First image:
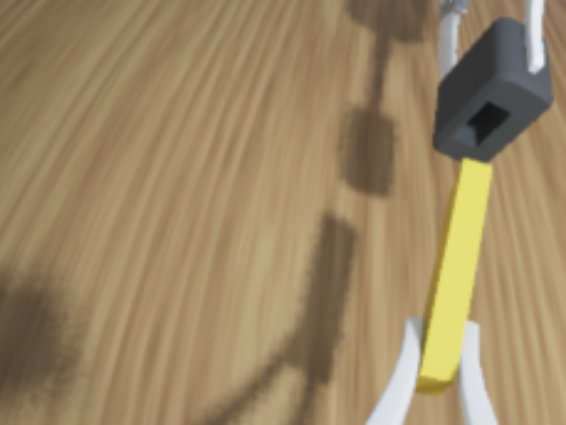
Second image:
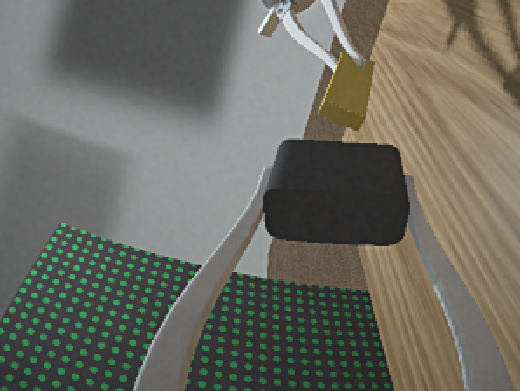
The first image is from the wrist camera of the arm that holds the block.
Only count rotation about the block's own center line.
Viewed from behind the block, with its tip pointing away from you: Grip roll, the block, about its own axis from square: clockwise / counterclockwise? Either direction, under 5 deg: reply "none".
Clockwise
